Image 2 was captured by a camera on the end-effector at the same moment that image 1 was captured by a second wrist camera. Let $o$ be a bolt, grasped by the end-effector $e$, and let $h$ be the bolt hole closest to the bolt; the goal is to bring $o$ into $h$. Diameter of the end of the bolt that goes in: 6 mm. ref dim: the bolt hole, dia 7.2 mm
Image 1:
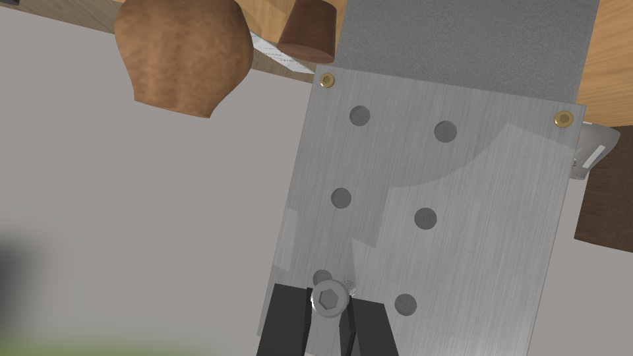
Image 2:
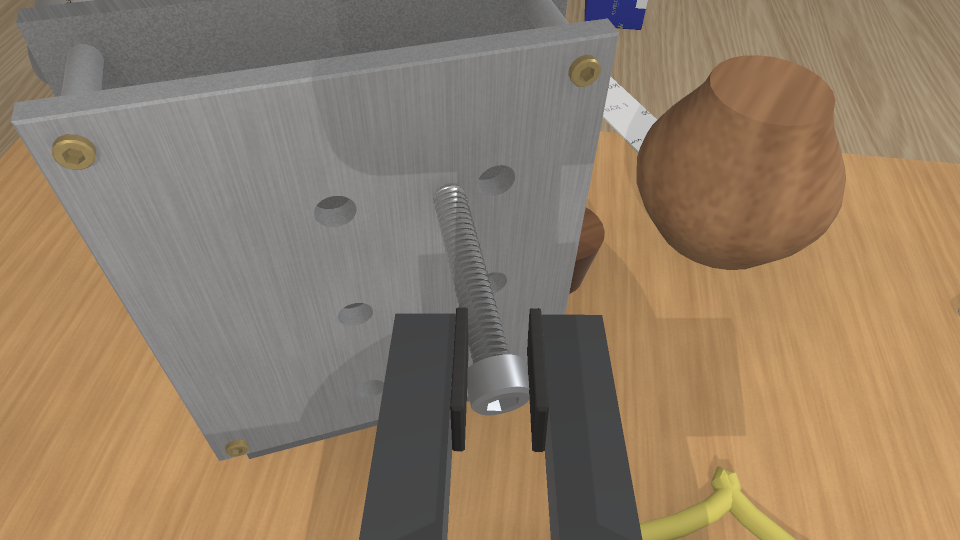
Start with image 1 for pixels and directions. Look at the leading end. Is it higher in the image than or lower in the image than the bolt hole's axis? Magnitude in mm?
2 mm lower
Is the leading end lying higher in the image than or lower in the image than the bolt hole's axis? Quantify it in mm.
2 mm lower
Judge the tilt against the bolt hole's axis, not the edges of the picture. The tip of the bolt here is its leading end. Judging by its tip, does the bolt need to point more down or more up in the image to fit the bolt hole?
up
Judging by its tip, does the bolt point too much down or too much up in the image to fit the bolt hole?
down
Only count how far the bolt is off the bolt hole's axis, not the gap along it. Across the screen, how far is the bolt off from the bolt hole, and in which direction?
9 mm to the right
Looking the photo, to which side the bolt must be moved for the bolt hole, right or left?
Left
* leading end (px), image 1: x=347, y=288
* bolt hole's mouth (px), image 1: x=322, y=280
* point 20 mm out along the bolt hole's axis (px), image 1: x=304, y=291
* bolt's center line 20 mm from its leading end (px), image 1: x=339, y=293
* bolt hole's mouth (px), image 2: x=496, y=181
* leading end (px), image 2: x=449, y=195
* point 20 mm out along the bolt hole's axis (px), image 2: x=534, y=260
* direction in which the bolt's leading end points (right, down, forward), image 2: [-0.23, -0.83, 0.51]
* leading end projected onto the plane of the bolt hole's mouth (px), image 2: x=446, y=190
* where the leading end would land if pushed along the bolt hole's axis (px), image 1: x=348, y=287
